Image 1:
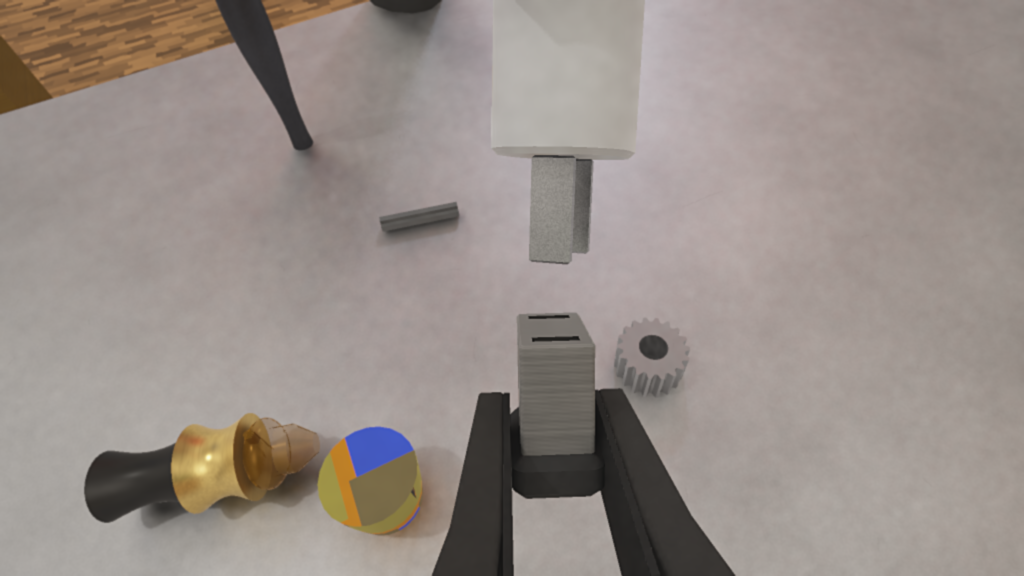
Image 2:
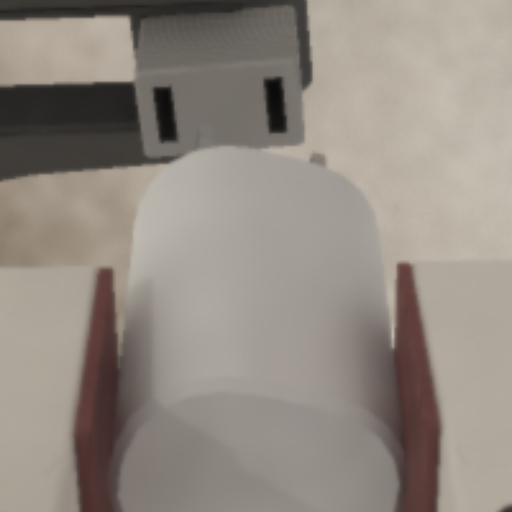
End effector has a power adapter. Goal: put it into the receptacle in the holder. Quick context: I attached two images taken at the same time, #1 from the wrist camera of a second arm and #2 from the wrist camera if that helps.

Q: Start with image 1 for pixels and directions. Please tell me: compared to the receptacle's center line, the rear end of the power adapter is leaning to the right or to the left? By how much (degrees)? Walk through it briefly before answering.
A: Tip at (561, 257)
30 mm back along its center line: (568, 60)
If it were straight, that would be at (559, 60)
The difference has a component of 8.9 px to the right
At about 6.65 px/mm, that's 8.9 / 6.65 = 1.3 mm
Its rear end leans asin(1.3 / 30) = 2° that way, so its tip points to the left
=> Right, 2 deg
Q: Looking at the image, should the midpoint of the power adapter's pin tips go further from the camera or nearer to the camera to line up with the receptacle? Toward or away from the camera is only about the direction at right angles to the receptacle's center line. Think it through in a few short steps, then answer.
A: Image 1: tip at (561, 257), receptacle at (552, 327)
Image 2: tip at (255, 162), receptacle at (220, 110)
Let g be the gap along the axis, d the offset away from image 1's camera, and s the offset to the right in image 1
s ≈ 1.5 mm
In image 1 it looks 11.2 mm out along the axis: 0.96 g + 0.27 d = 11.2
In image 2 it looks 4.0 mm across the axis (right is positive): 1.0 d + 0.04 s = 4.0
Solving: g = 10.6 mm, d = 3.9 mm
=> Nearer
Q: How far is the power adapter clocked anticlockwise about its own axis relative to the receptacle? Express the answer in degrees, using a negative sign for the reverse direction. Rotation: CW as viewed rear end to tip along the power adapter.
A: -21
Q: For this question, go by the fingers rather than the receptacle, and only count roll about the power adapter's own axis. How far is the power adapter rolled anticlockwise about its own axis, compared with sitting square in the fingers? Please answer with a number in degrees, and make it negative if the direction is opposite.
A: -16
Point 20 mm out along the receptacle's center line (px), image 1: (550, 199)
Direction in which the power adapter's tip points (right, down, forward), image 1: [-0.03, 0.98, 0.20]
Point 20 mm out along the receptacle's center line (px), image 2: (218, 190)
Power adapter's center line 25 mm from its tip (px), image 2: (256, 285)
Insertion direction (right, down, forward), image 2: [-0.04, -0.52, 0.86]
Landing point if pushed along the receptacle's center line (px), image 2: (255, 122)
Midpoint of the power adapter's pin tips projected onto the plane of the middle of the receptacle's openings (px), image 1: (561, 320)
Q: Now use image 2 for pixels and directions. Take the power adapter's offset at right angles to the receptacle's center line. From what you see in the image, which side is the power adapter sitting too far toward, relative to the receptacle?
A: The right
